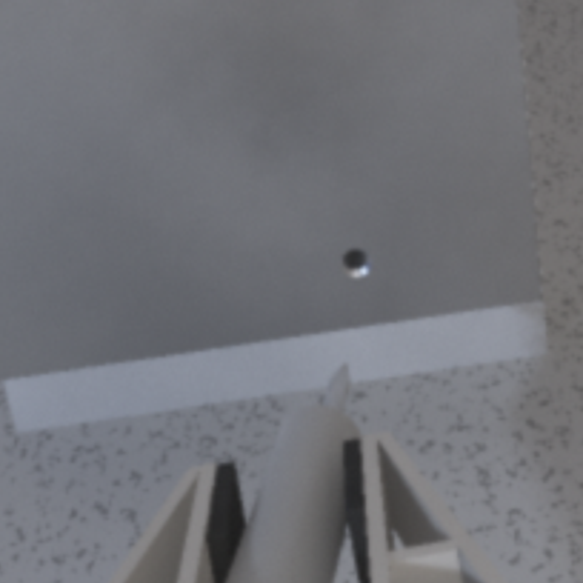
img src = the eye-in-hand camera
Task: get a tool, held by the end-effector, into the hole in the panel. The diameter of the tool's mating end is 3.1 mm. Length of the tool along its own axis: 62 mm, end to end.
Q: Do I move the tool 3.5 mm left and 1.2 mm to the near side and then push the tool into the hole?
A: No. That move goes the wrong way. Tilt the tool's rear end 12° right and 14° to the far side, pivoting on its tip. Move the tool 3.5 mm right and 1.2 mm to the near side. Then slide it straight in.
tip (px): [345, 364]
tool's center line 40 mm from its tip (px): [292, 543]
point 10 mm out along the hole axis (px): [361, 304]
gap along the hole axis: 21.1 mm
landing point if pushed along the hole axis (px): [335, 271]
